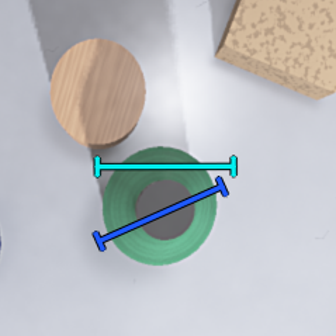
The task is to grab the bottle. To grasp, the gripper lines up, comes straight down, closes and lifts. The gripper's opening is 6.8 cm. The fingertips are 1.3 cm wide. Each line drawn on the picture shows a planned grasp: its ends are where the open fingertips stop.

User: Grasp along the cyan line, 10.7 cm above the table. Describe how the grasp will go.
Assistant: It slips out as the fingers close.
